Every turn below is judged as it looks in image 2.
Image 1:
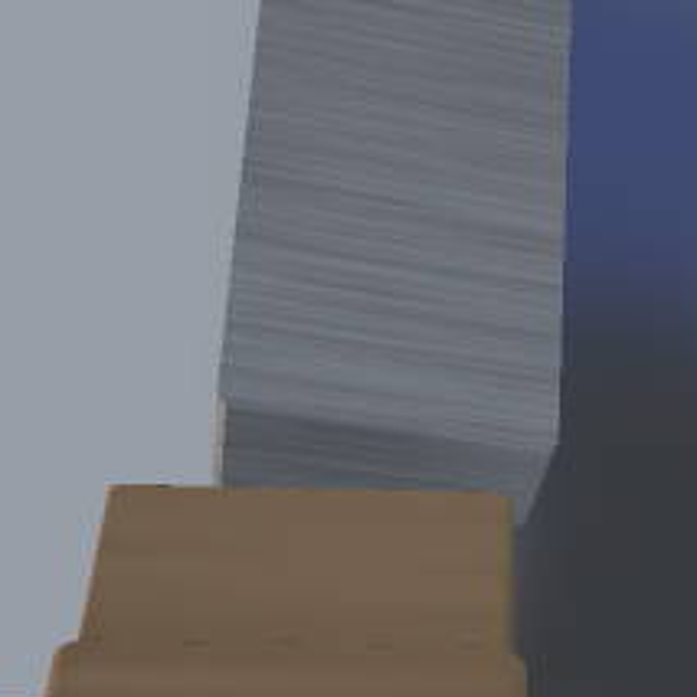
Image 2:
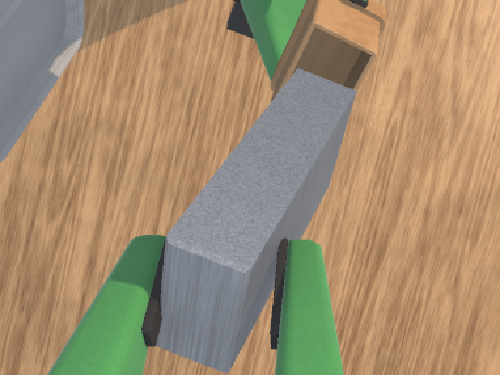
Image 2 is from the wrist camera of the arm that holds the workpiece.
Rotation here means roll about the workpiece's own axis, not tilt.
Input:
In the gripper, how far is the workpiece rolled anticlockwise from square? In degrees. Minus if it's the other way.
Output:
-12.5
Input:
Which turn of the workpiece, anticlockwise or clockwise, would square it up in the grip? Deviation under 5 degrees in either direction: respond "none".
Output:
anticlockwise
